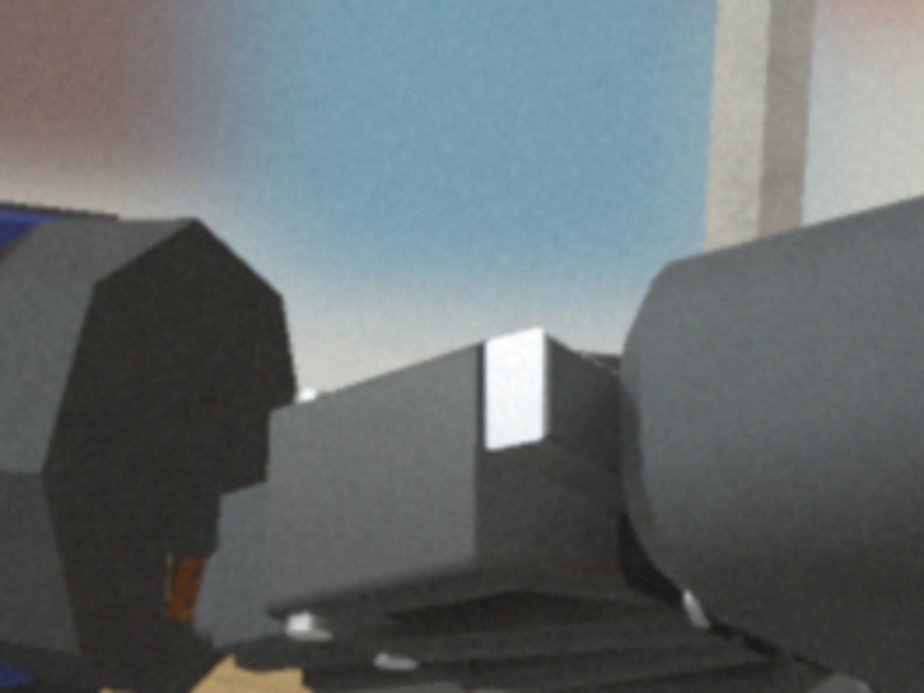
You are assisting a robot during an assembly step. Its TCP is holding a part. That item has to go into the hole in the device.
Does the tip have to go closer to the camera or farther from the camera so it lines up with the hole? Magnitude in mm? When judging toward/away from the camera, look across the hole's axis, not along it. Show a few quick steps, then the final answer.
Tip at [179, 588], hole at [173, 578]
Gap along the axis ≈ 7.9 mm
Pushed straight in, it lands at [129, 581]
Its miss has a component of 43.2 px closer to the camera
Scale that way ≈ 4.11 px/mm
Offset = 43.2 / 4.11 = 10.5 mm
Answer: 10.5 mm farther
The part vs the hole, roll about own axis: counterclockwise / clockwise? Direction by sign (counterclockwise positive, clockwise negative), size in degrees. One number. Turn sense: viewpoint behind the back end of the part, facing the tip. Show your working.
Across its tip, its midline runs from [171, 618] to [187, 557]
Matched to the hole, that would run from [178, 619] to [180, 557]
So it's rolled about 17° clockwise
Answer: -17
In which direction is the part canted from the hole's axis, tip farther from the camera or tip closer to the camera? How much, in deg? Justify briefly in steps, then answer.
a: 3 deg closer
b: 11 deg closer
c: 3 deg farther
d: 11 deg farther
If it were straight, the part would be seen about 57° from end-on
It's seen about 46° from end-on
Its back end leans 57 - 46 = 11° closer to the camera, so its tip points farther from the camera
Answer: d
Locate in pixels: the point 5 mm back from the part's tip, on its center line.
[207, 593]
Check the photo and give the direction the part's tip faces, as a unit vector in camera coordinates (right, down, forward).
[-0.63, -0.08, 0.77]
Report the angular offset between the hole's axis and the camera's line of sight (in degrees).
57
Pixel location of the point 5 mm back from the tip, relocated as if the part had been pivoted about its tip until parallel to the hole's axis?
[212, 592]
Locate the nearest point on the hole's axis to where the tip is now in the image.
[222, 584]
